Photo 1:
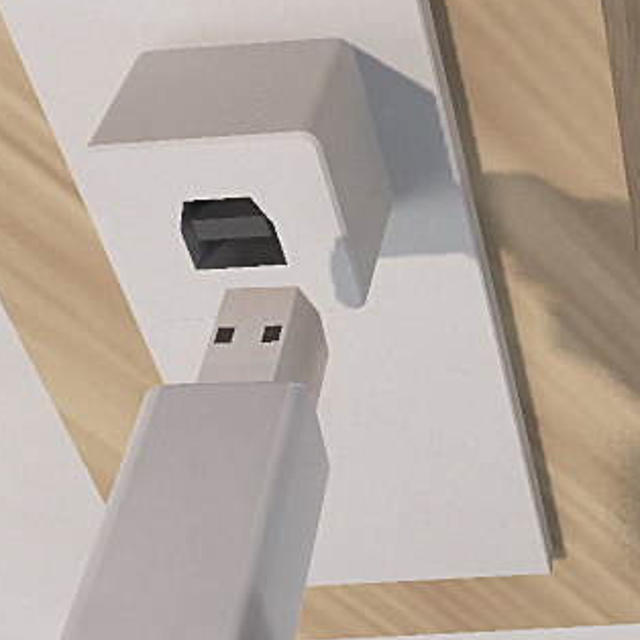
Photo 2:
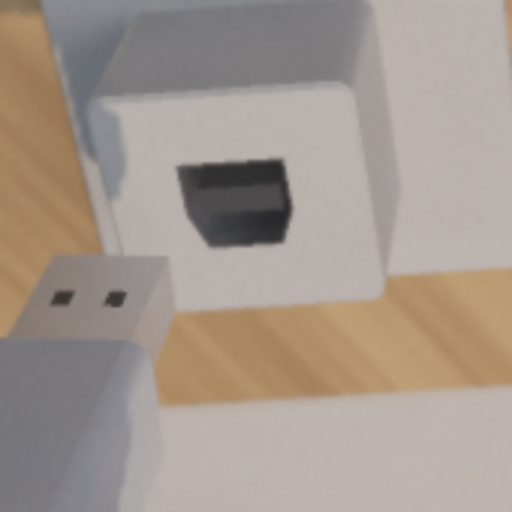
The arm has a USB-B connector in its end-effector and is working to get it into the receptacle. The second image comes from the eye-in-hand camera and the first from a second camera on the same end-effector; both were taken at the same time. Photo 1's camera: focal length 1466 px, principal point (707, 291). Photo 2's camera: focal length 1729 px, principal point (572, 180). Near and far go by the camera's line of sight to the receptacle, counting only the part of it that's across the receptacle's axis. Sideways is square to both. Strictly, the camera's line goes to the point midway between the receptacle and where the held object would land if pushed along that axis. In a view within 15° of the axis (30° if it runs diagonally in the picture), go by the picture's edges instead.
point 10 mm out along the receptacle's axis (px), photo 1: (198, 309)
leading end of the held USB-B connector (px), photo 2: (119, 297)
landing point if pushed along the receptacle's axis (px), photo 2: (154, 210)
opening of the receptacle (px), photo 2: (238, 204)
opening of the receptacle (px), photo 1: (229, 233)
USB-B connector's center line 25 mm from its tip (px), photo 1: (202, 569)
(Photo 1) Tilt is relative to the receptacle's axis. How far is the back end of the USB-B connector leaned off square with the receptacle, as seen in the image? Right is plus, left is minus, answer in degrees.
2.2°
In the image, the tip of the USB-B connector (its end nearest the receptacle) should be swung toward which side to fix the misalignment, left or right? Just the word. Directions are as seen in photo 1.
right
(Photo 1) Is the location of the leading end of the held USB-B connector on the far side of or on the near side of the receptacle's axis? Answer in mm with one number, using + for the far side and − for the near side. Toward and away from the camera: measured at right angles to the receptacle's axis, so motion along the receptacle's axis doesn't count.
-3.3
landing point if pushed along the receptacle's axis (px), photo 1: (302, 228)
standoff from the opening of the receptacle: 11.8 mm
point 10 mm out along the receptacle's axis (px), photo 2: (214, 276)
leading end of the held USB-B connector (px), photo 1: (271, 319)
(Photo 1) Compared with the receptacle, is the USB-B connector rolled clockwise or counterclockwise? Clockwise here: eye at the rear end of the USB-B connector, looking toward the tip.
clockwise
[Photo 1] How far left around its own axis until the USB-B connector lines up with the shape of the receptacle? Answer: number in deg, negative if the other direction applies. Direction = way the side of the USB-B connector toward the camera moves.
4.5
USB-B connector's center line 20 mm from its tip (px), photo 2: (29, 479)
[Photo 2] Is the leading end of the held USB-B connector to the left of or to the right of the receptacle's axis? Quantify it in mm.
left, 5.7 mm
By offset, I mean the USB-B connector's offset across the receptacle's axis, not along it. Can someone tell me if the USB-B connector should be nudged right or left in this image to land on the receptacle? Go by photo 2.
It should be nudged right.
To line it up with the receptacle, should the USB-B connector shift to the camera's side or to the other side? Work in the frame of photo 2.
the camera's side
